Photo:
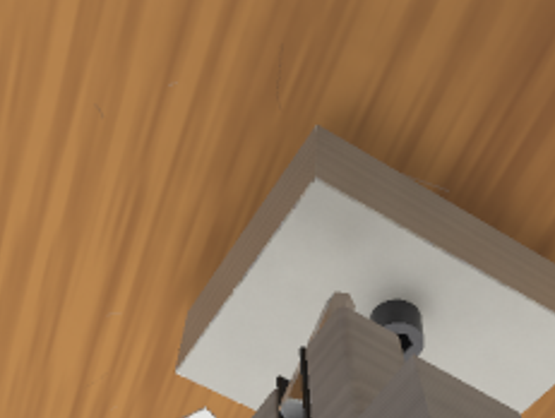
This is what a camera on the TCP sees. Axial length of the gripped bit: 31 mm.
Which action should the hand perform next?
Swing the gripped bit's back end 11 degrees right and 9 degrees to the far side, pivoting on its tip. Shift the gripped bit 0.88 cm right and 1.39 cm to the far side. Then slide it straight in.
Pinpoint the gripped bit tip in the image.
(341, 303)
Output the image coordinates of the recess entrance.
(397, 344)
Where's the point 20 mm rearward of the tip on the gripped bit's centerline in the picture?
(313, 369)
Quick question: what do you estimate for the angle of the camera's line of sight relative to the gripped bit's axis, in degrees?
30 degrees
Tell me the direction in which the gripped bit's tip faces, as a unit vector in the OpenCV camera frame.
[0.27, -0.50, 0.82]
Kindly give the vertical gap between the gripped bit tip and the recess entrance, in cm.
0.59 cm
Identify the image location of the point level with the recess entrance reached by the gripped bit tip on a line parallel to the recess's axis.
(341, 281)
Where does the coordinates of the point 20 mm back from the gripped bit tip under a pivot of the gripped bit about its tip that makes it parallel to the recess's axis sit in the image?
(342, 388)
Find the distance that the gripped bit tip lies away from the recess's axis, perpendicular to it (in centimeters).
1.64 cm
